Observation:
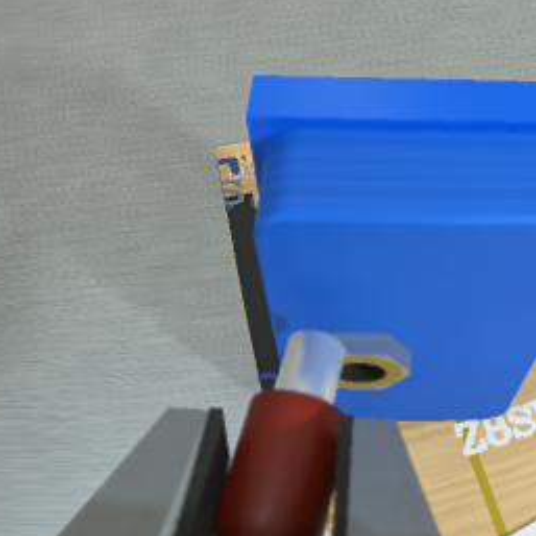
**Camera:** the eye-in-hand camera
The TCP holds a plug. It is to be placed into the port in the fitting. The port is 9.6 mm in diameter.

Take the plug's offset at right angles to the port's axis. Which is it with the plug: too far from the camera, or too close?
Too close to the camera, 15.0 mm.
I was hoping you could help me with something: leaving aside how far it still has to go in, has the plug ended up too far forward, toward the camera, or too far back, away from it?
forward
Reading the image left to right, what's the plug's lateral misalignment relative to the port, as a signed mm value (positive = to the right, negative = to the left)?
-7.1 mm
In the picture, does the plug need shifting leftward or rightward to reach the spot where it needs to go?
It needs shifting rightward.
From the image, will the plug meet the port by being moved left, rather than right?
No
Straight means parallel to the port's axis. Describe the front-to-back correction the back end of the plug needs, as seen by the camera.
Leaning away from the camera
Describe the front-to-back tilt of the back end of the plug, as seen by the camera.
Leaning toward the camera
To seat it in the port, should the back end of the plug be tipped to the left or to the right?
right
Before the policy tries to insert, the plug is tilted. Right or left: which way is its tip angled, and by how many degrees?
Right, 9 degrees
